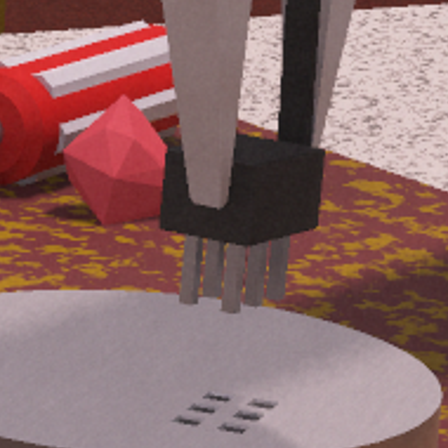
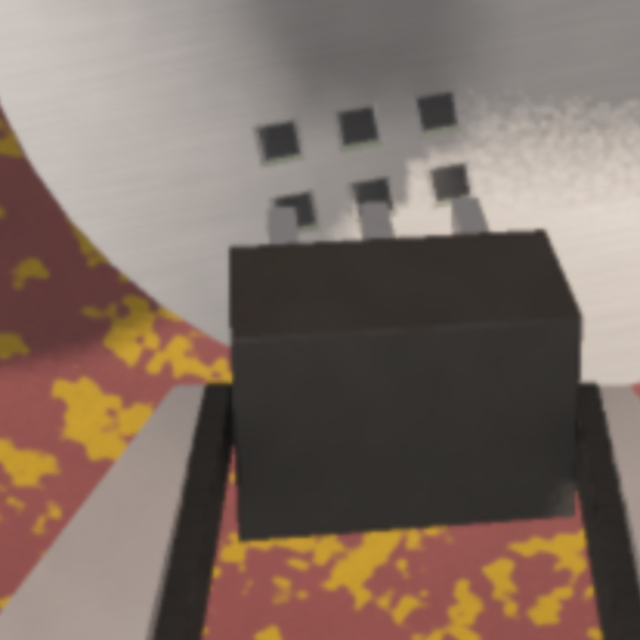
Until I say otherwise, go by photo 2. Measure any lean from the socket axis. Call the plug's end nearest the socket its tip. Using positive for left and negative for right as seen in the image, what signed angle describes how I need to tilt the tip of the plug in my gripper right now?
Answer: -3.4°
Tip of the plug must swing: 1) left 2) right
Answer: 2
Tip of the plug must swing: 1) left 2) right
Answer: 2
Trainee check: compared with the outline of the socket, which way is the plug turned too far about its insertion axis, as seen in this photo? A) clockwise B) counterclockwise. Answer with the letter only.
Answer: A
